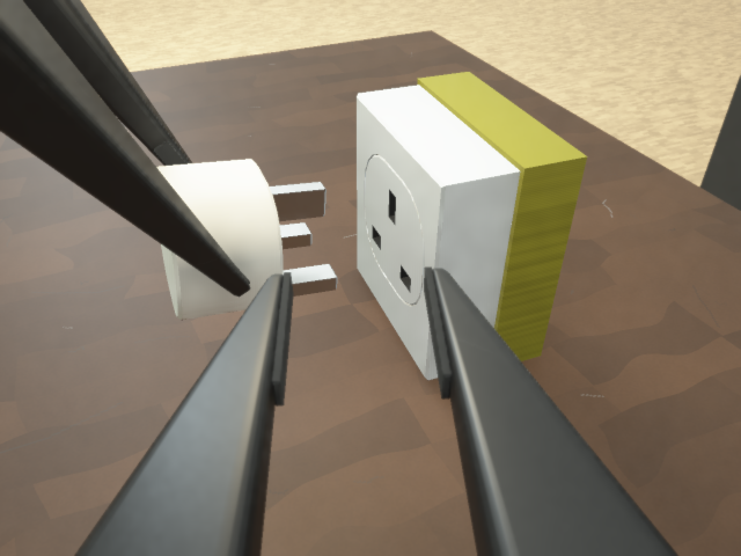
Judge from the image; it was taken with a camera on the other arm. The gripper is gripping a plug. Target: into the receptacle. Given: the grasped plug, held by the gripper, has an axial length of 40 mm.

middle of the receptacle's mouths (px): (391, 230)
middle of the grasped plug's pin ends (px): (322, 224)
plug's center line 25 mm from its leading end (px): (228, 235)
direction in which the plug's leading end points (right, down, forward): [0.93, -0.14, 0.34]
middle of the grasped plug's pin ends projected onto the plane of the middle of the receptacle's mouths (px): (394, 210)

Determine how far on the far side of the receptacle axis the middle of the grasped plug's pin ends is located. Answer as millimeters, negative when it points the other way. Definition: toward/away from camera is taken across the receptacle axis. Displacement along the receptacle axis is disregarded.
-6.0

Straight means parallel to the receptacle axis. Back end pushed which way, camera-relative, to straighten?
Away from the camera.

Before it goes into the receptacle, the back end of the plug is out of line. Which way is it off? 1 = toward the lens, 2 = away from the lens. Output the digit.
1

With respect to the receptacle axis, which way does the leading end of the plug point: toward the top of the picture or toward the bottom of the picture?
down
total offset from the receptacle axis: 8.0 mm
